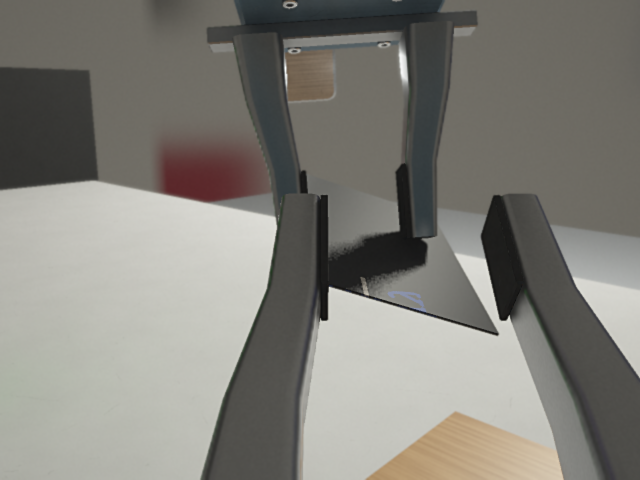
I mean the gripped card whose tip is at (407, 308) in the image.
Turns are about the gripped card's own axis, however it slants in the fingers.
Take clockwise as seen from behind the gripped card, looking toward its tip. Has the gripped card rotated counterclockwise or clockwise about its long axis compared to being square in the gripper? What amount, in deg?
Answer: Counterclockwise, 22.9°
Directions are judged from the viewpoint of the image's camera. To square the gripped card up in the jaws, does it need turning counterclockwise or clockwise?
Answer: Counterclockwise
